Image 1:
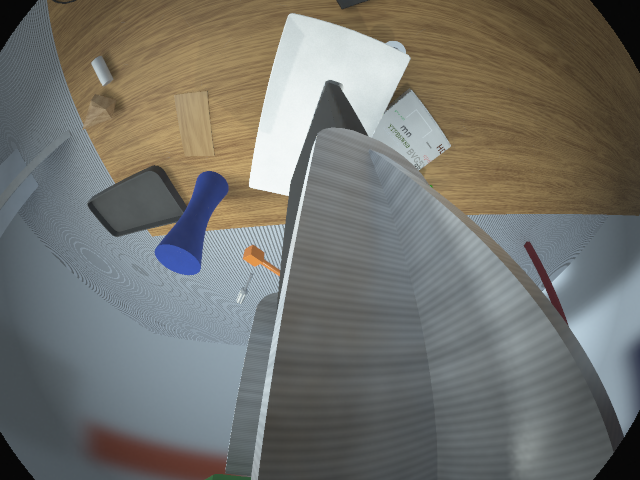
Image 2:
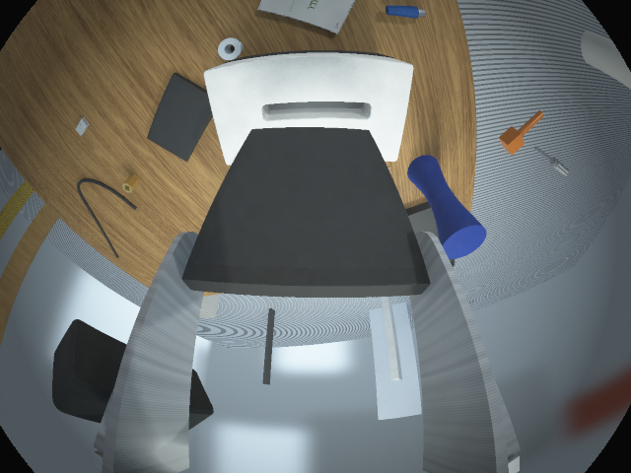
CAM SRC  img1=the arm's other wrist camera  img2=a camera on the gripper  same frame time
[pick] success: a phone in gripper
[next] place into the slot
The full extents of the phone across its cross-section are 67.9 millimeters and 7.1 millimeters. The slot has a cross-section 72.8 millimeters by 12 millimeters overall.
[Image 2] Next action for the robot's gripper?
Move the phone 4.2 mm right and 5.3 mm toward the camera. Then slide it straight in.
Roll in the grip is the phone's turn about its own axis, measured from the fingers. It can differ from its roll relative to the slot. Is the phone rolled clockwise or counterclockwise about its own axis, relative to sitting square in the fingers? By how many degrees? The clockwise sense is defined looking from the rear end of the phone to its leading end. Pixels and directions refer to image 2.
0°
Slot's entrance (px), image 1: (318, 130)
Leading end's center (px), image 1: (312, 138)
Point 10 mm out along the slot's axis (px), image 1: (318, 135)
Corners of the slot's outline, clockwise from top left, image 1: (326, 78), (345, 84), (311, 174), (295, 170)
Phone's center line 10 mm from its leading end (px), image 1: (312, 145)
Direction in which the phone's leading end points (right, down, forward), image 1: [-0.01, -0.75, 0.66]
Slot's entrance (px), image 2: (316, 110)
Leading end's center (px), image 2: (310, 132)
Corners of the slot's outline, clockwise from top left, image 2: (260, 105), (371, 103), (370, 119), (263, 121)
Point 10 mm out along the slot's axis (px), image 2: (316, 114)
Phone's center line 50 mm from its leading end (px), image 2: (308, 182)
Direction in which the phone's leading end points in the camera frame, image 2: [0.02, -0.77, 0.64]
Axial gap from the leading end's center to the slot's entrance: 27.2 mm
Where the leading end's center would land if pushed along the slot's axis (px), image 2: (310, 117)
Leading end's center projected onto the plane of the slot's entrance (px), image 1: (312, 122)
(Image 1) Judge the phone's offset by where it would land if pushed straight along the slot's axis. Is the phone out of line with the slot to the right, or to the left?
left
